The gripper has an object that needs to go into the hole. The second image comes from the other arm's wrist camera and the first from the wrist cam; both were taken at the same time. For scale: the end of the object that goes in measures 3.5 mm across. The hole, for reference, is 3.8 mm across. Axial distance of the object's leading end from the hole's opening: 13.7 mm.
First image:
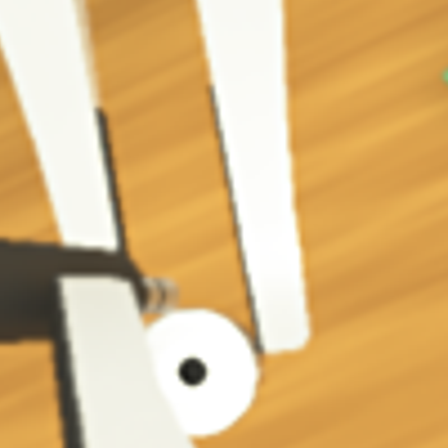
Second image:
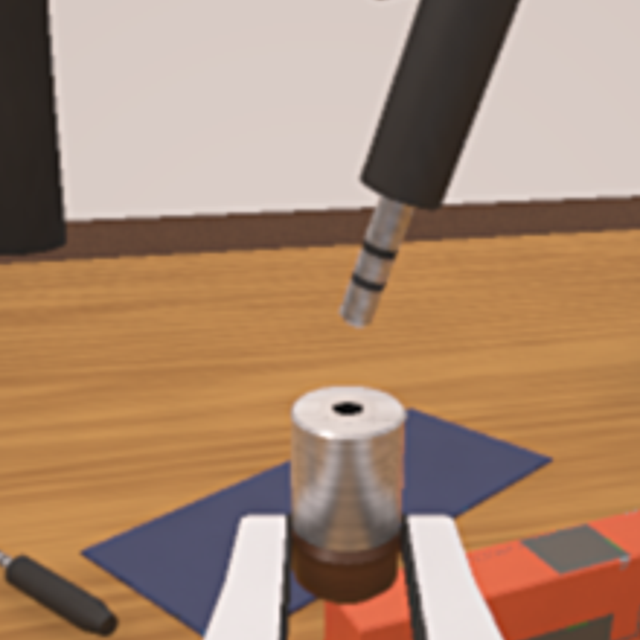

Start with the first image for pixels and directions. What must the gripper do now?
Tilt the object's tail end 18° right, pivoting on its tip. Shift the object 0.0013 m right and 0.0077 m down in the image. Then slide it straight in.
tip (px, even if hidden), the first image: (165, 295)
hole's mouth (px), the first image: (192, 371)
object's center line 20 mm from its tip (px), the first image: (74, 293)
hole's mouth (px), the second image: (347, 409)
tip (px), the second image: (353, 321)
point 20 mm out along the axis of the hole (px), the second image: (350, 240)
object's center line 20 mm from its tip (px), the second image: (422, 131)
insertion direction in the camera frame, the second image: [0.00, 0.91, 0.41]
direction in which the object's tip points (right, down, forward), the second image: [-0.30, 0.85, 0.43]
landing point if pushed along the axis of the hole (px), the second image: (352, 441)
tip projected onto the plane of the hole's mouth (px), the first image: (177, 298)
